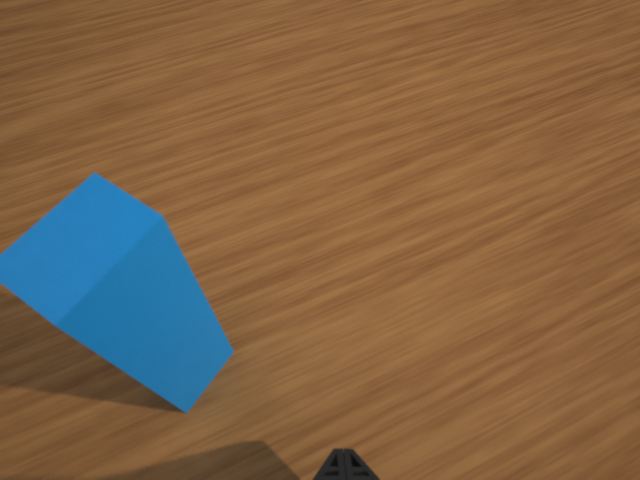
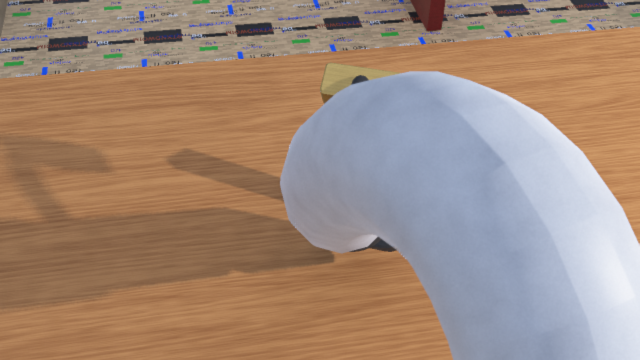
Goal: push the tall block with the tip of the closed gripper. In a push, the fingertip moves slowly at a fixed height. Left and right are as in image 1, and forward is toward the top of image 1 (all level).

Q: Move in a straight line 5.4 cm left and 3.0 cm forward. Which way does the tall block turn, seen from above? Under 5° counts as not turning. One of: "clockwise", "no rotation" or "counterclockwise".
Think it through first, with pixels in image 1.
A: The push goes from [342, 469] to [177, 368].
In image 1, it goes mostly left.
The center of mass is at [153, 325]. Projected to the push's height, it's at [182, 356].
The push's line passes below the center of mass.
Pushing left, below the center of mass, turns it clockwise.
Answer: clockwise

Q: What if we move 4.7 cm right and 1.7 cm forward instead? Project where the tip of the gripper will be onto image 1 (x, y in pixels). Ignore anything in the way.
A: [487, 410]
